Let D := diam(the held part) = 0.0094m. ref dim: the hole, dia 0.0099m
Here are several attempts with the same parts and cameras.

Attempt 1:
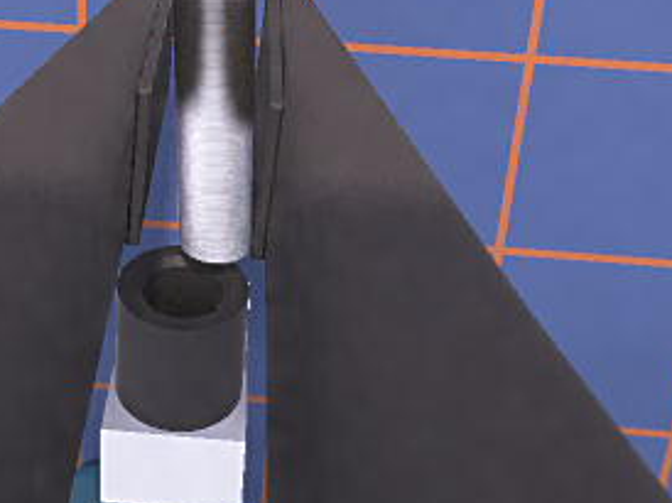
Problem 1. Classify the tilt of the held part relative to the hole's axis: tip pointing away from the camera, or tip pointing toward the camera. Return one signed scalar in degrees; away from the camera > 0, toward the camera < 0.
0.3
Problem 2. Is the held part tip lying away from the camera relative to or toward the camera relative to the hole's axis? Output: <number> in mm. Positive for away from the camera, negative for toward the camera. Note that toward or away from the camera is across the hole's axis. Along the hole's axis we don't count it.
2

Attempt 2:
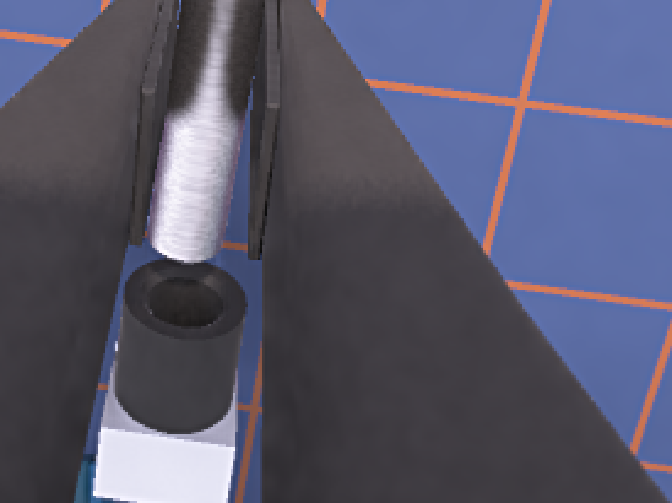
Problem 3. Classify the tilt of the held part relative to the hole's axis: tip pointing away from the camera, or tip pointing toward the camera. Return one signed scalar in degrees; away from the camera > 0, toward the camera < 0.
0.0
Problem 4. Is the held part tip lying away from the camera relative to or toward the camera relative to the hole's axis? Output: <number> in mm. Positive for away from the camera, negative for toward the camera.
-4

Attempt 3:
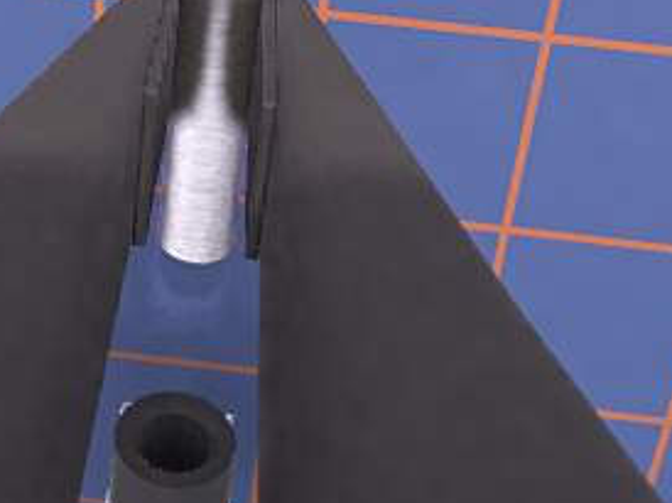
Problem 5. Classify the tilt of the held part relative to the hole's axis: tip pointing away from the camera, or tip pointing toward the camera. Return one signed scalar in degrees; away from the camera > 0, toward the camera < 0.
0.0
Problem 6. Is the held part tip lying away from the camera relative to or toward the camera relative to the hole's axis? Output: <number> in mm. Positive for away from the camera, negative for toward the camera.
0

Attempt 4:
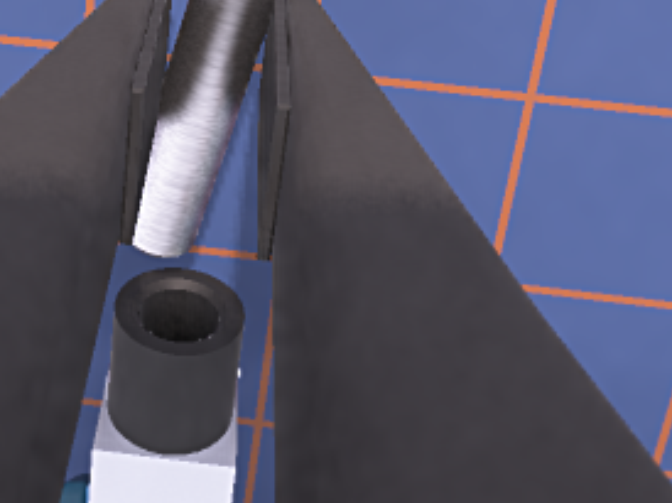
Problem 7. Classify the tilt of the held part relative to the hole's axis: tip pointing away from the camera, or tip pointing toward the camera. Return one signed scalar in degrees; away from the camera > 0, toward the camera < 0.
0.3
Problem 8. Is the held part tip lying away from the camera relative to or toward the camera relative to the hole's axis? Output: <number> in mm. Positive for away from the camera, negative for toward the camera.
2

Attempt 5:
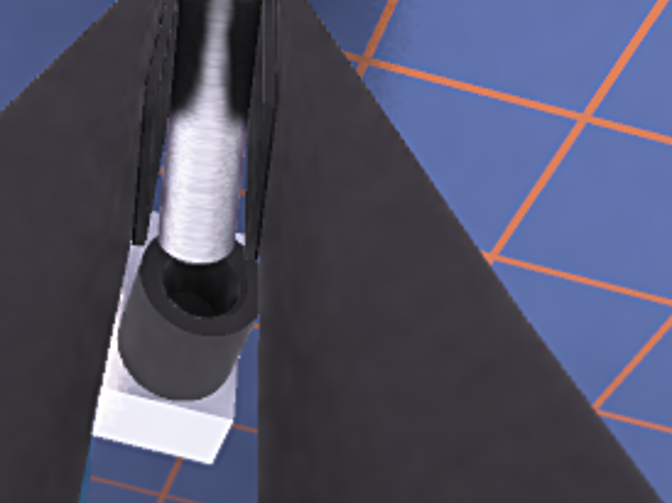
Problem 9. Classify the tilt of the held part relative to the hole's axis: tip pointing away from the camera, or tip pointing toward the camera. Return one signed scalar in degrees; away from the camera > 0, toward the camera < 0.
-14.0

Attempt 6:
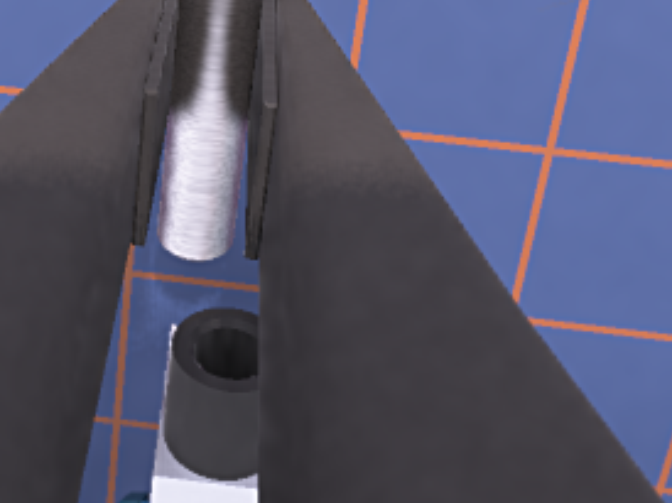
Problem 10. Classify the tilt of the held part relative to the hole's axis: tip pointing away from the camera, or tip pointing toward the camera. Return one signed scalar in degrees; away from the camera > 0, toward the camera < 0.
2.0
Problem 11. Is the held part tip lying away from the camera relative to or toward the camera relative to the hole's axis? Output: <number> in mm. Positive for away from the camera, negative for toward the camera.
-6

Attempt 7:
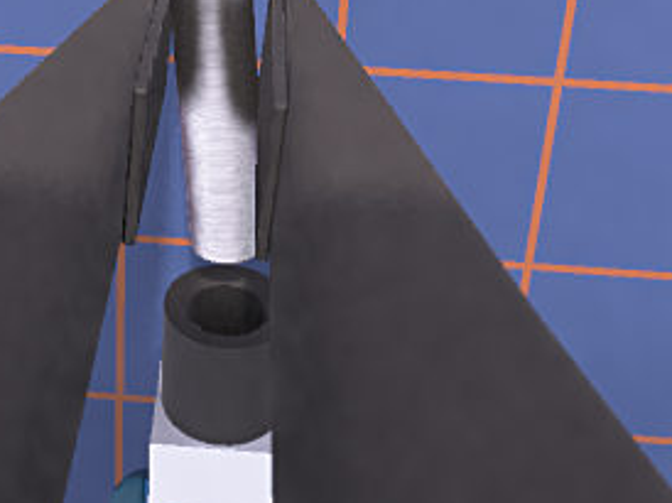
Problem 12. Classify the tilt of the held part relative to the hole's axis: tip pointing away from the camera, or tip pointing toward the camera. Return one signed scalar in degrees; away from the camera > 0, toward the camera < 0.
0.6
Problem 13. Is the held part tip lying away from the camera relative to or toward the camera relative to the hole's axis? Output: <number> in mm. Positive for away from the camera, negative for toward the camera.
-2

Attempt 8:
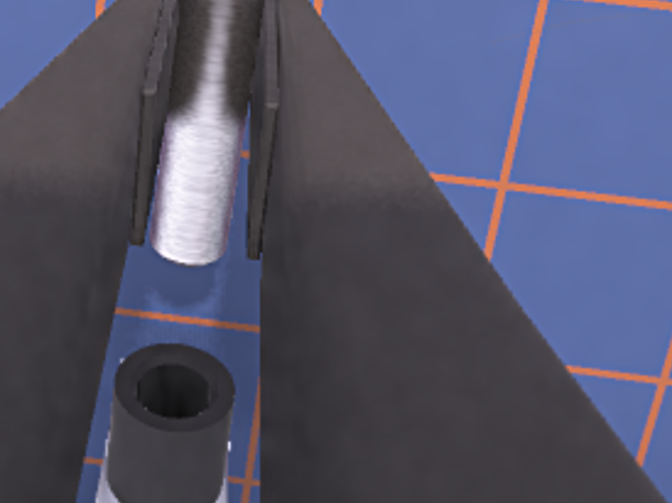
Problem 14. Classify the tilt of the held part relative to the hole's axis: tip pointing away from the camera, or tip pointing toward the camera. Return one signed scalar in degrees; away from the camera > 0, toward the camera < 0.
-1.8
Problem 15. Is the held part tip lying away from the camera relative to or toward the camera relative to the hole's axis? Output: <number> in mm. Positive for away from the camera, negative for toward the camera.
-4
